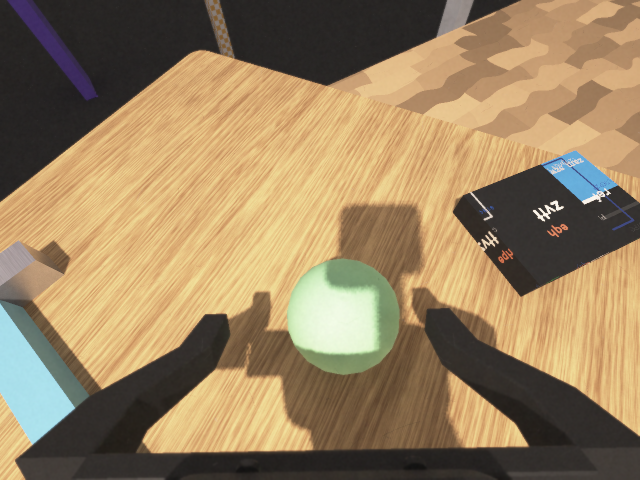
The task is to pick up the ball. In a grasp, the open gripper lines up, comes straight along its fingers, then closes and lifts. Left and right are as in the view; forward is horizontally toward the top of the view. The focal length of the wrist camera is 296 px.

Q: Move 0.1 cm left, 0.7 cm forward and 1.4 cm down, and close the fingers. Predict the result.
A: It's held firmly, and lifts cleanly.
